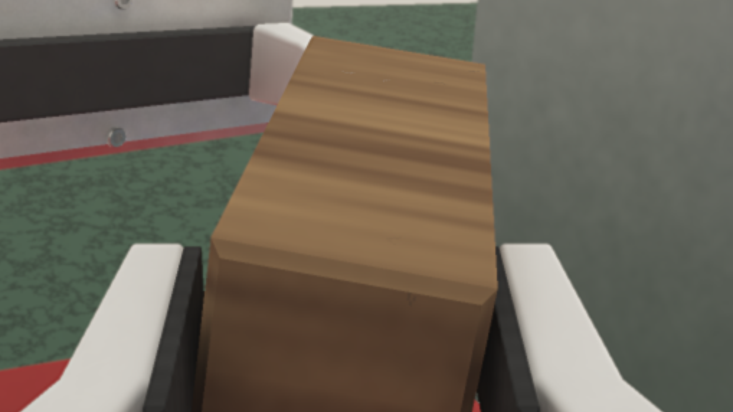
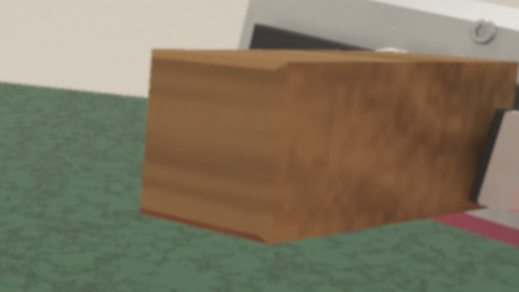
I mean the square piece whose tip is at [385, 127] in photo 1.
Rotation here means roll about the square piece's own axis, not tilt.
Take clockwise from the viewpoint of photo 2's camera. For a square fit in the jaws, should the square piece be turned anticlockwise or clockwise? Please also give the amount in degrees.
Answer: Clockwise, 8°
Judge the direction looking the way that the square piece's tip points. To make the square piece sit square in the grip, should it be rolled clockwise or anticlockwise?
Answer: Anticlockwise
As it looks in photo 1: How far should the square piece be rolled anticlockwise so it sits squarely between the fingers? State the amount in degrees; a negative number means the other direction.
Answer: +8
